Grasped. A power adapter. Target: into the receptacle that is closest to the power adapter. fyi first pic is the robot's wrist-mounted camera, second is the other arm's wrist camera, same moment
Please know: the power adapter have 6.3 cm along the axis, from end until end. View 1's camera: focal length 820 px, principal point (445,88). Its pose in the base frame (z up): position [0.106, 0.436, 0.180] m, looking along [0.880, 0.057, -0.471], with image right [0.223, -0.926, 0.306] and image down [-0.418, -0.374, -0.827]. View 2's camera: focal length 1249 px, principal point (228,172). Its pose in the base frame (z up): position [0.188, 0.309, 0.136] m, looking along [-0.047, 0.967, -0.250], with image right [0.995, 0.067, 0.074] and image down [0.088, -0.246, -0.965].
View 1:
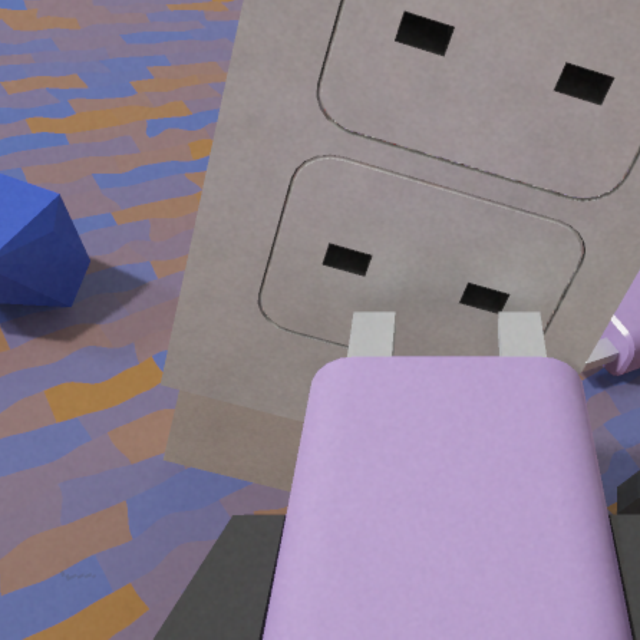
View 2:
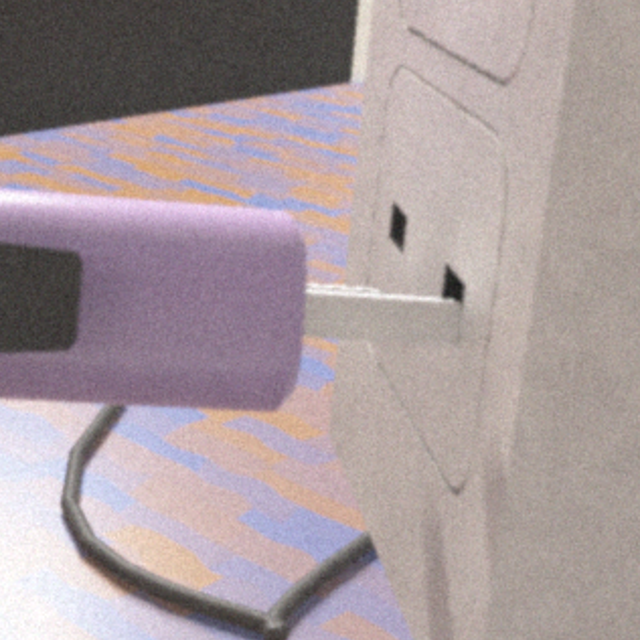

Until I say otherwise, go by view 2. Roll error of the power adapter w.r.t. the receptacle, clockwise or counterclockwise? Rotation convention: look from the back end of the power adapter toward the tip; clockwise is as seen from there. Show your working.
Across its tip, its midline runs from (411,334) to (413,294)
Matched to the receptacle, that would run from (409,332) to (415,296)
So it's rolled about 18° counterclockwise
Answer: Counterclockwise

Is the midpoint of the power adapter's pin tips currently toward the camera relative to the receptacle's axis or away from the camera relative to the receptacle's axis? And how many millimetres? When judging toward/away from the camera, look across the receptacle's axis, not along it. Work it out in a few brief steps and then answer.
View 2: tip at (412,314), receptacle at (423,258)
View 1: tip at (446,319), receptacle at (416,279)
Let g be the gap along the axis, d the offset away from view 2's camera, and s the offset downward in view 2
s ≈ 5.9 mm
In view 2 it looks 1.0 mm out along the axis: 0.96 g + 0.28 d - 0.01 s = 1.0
In view 1 it looks 5.4 mm across the axis (right is positive): -0.99 d + 0.14 s = 5.4
Solving: g = 2.5 mm, d = -4.6 mm
Answer: Toward, 4.6 mm

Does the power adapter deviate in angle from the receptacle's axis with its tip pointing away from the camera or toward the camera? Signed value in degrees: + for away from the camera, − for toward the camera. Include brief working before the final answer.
If it were straight, the power adapter would be seen about 74° from end-on
It's seen about 71° from end-on
Its back end leans 74 - 71 = 3° toward the camera, so its tip points away from the camera
Answer: 3
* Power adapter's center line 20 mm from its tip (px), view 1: (447,425)
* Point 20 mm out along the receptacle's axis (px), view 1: (403,383)
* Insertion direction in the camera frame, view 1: [0.05, -0.48, 0.88]
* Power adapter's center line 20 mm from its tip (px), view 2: (219,302)
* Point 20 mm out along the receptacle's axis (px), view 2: (237,252)
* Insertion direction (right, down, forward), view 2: [0.99, 0.04, 0.13]
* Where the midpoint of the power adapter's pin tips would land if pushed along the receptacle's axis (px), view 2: (435,315)
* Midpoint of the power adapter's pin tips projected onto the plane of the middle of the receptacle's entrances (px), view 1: (447,308)

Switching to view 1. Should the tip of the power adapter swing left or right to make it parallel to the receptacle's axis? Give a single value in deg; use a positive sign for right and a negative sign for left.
3

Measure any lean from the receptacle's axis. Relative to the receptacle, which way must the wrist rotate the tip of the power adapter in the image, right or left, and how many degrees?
Right, 3 degrees
